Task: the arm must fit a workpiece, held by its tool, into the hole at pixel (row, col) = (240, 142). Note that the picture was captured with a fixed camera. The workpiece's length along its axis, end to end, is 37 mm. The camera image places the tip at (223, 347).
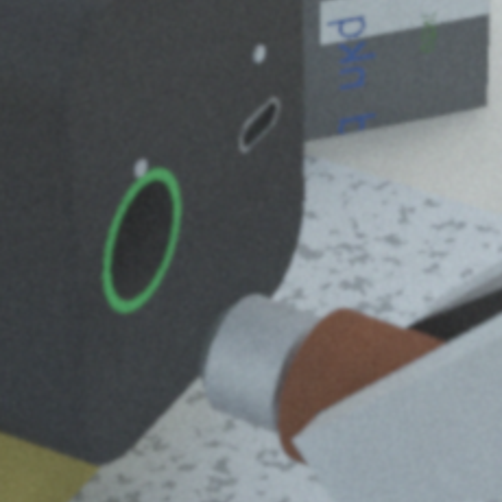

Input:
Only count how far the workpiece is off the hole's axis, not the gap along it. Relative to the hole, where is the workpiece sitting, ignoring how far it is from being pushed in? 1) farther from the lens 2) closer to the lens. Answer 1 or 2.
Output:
1
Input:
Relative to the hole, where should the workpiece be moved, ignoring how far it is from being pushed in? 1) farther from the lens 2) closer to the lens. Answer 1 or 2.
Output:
2
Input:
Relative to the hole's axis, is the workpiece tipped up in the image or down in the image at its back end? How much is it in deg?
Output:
Down, 2°
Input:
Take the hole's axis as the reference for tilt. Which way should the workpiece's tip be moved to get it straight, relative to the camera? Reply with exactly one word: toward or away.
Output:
toward
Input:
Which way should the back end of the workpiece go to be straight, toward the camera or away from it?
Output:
Away from the camera, by 3°.
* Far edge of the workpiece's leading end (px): (241, 353)
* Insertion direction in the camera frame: [-0.86, -0.28, 0.43]
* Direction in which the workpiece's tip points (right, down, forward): [-0.82, -0.31, 0.47]
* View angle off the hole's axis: 64°
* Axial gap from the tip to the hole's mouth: 11.2 mm
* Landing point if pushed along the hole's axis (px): (144, 322)
